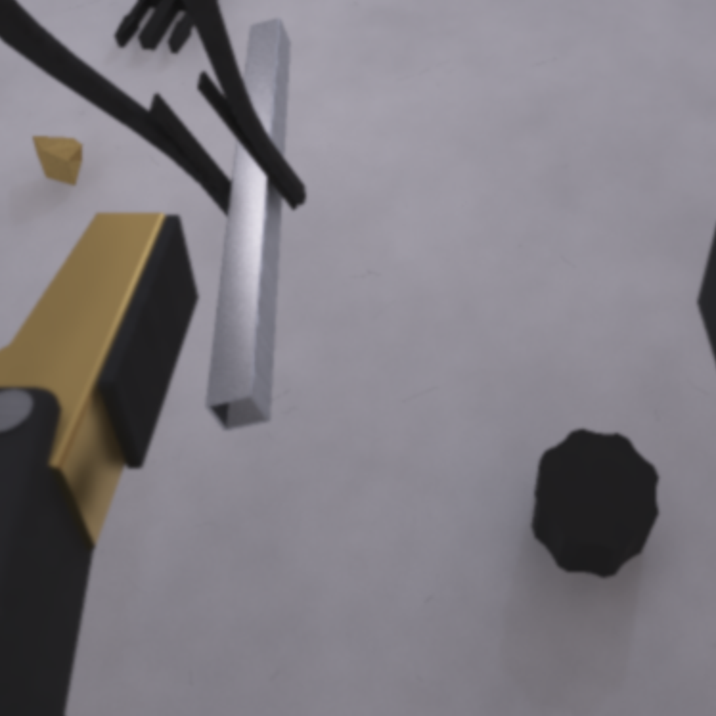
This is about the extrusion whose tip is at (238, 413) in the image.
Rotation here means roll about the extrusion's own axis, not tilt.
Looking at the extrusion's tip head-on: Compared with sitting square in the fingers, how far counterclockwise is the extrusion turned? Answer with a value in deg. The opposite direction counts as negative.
-11
